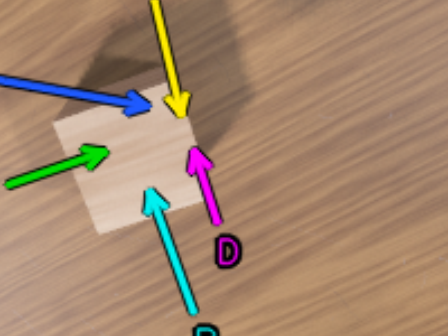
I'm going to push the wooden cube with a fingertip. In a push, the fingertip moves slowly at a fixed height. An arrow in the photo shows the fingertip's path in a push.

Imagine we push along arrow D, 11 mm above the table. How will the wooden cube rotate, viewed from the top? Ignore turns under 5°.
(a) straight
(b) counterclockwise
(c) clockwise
b
